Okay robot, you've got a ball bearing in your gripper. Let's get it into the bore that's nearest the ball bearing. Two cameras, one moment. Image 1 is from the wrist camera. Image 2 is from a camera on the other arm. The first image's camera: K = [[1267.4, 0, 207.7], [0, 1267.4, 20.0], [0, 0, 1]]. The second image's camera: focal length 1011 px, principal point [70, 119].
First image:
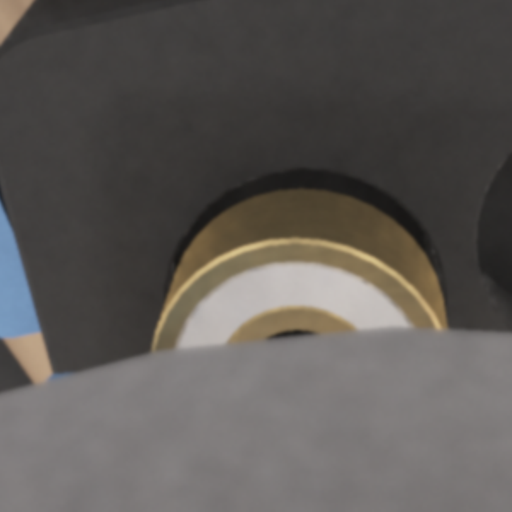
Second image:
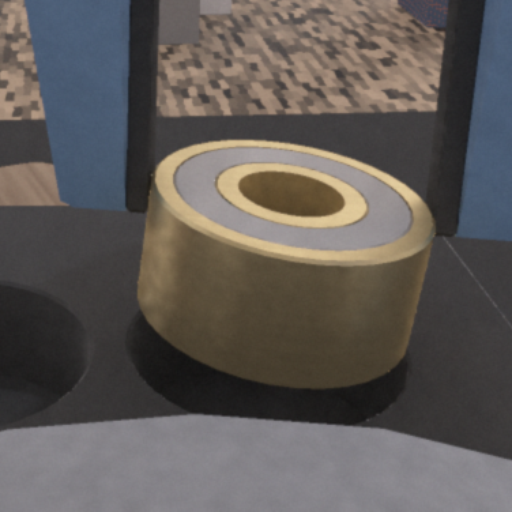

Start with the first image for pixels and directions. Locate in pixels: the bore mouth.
[305, 302]
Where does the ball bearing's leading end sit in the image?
[305, 319]
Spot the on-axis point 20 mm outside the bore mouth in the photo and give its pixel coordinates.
[319, 413]
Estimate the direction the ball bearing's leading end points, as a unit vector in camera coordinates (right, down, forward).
[0.11, -0.21, 0.97]
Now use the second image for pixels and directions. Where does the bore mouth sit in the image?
[265, 345]
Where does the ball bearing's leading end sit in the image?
[270, 306]
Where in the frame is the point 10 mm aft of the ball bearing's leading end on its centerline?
[287, 210]
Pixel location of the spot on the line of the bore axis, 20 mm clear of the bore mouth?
[278, 148]
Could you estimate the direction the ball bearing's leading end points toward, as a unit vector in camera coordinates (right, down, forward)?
[-0.09, 0.93, 0.36]
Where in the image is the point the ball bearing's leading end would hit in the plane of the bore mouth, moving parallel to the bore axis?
[267, 347]
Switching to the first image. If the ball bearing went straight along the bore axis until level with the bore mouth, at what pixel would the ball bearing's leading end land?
[302, 298]
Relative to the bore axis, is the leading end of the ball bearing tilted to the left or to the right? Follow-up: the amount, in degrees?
Right, 6°
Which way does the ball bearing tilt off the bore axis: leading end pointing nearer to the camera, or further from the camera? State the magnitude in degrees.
Further, 1°
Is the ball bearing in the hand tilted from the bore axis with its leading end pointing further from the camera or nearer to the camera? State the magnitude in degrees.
Further, 1°
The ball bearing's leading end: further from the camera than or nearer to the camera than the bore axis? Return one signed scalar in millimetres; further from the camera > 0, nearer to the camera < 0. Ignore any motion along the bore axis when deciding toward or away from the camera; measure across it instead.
0
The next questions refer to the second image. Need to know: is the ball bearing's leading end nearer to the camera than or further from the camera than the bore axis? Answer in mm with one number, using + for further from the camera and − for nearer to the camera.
0
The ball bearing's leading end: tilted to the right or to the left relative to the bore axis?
Left
